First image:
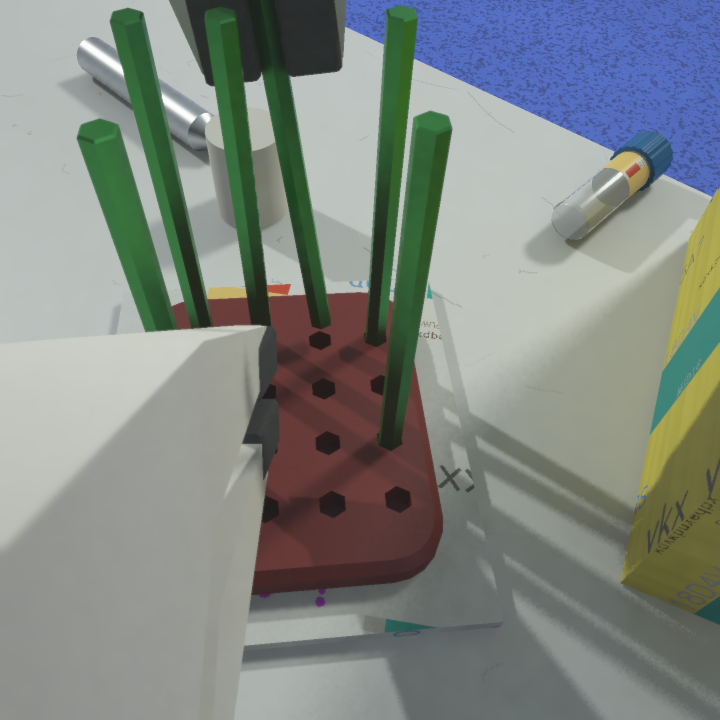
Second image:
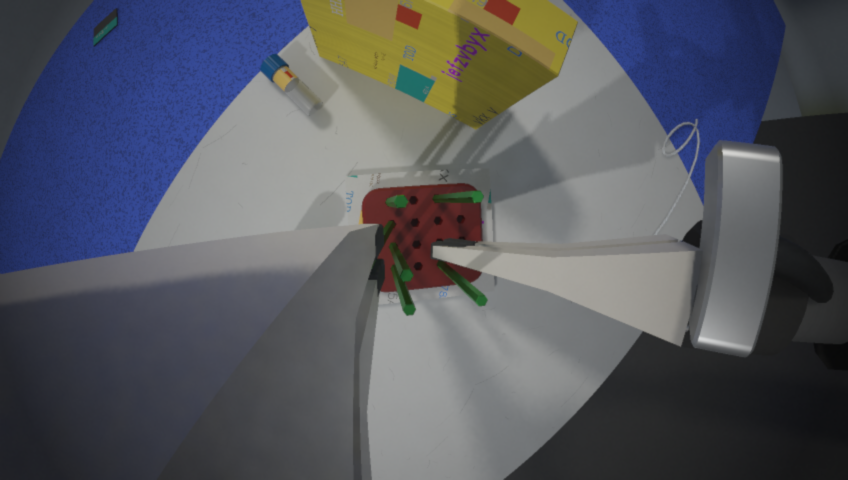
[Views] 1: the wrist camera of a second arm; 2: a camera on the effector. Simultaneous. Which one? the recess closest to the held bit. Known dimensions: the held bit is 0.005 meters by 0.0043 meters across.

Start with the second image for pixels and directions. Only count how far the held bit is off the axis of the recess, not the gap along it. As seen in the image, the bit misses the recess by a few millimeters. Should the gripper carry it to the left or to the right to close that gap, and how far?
To the right, 0.6 mm
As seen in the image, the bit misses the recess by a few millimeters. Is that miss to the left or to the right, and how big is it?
To the left, 0.6 mm
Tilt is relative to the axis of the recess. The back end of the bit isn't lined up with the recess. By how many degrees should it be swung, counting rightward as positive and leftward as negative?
+10°
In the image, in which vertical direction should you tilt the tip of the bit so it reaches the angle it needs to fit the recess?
Down
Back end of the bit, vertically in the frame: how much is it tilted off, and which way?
7°, down
